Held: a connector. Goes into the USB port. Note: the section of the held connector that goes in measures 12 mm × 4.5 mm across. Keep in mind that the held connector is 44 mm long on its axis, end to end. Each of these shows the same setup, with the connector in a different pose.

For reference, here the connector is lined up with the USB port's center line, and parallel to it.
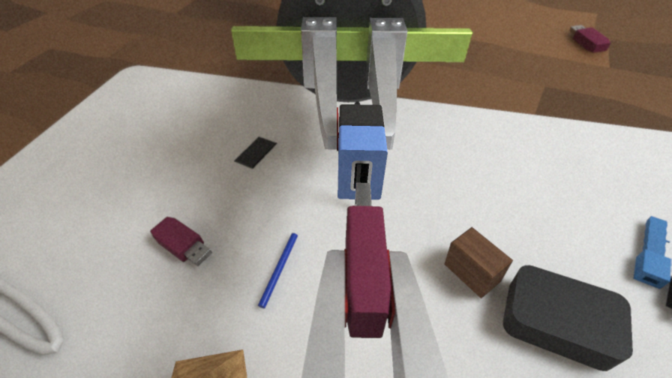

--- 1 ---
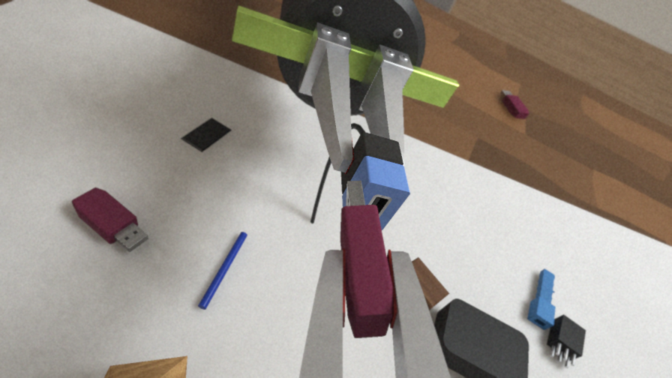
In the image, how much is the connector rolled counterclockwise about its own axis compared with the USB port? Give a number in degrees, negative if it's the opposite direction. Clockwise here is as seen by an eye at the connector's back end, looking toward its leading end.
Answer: 20
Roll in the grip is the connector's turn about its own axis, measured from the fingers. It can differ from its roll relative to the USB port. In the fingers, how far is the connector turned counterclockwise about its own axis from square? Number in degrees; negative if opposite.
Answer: 0
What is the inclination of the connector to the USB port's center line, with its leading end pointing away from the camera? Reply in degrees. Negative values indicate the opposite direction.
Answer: -2
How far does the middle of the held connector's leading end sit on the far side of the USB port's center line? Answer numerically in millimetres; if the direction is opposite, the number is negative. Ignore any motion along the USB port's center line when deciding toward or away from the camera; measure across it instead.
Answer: -12.5
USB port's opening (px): [375, 208]
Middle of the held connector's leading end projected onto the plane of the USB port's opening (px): [352, 186]
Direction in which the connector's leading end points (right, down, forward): [-0.07, -0.74, 0.66]
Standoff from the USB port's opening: 2.7 mm

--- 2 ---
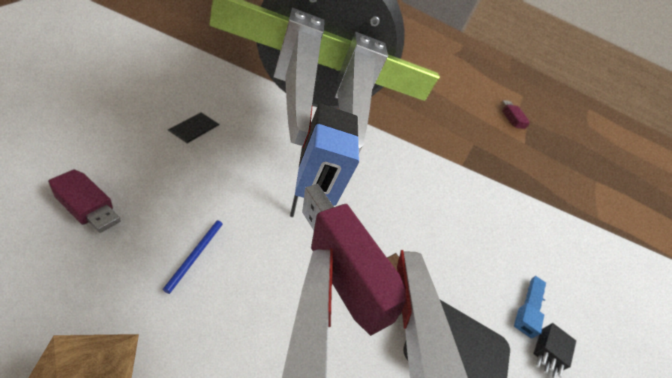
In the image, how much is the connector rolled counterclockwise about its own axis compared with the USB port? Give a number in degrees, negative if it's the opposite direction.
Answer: 12
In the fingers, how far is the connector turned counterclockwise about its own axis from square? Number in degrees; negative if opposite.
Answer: -9
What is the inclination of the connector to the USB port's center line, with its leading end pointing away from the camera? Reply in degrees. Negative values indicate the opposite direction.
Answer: -4
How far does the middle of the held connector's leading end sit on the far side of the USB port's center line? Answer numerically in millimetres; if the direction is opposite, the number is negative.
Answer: -1.3
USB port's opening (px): [325, 178]
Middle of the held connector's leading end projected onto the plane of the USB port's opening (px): [312, 174]
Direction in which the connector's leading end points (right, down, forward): [-0.50, -0.68, 0.54]
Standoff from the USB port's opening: 11.2 mm

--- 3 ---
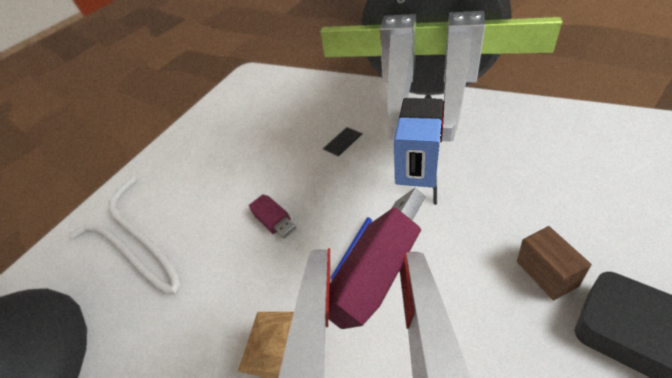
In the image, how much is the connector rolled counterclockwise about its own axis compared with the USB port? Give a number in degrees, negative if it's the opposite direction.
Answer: -35
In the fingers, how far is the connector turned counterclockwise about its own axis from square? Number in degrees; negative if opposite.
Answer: -24
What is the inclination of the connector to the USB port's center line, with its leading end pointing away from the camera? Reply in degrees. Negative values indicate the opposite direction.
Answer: -2
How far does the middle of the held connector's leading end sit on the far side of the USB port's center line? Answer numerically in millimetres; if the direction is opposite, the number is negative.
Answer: -8.2
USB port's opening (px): [415, 164]
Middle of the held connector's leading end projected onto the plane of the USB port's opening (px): [418, 148]
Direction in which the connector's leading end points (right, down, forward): [0.52, -0.67, 0.53]
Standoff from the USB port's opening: 24.5 mm

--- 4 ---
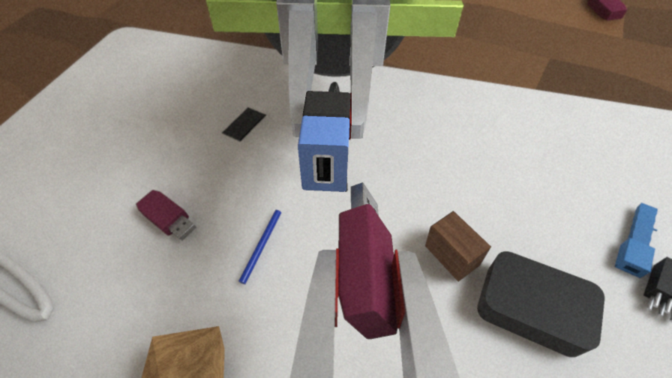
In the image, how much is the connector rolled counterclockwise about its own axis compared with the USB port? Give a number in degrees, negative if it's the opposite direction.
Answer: 29
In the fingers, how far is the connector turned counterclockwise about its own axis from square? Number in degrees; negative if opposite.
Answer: 29
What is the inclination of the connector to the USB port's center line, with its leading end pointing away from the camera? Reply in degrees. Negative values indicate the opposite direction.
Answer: 6
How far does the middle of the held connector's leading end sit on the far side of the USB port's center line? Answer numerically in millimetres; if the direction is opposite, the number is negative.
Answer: 3.1
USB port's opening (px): [323, 169]
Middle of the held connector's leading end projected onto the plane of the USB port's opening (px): [364, 177]
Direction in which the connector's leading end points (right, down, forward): [0.02, -0.72, 0.70]
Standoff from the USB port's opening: 7.7 mm

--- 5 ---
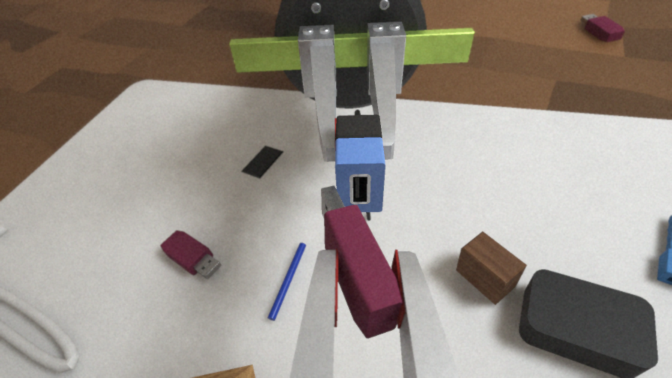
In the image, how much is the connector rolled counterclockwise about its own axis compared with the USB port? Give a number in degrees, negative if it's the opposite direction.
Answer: -3
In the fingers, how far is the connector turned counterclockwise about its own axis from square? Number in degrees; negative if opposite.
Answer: 0
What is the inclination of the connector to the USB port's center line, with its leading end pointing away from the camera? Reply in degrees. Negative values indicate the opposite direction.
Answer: 1
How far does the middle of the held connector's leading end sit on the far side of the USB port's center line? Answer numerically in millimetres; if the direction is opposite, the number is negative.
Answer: -0.6
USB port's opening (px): [360, 189]
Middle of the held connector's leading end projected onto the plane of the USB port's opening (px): [328, 188]
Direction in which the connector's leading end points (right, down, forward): [-0.33, -0.66, 0.67]
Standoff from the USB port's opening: 5.1 mm
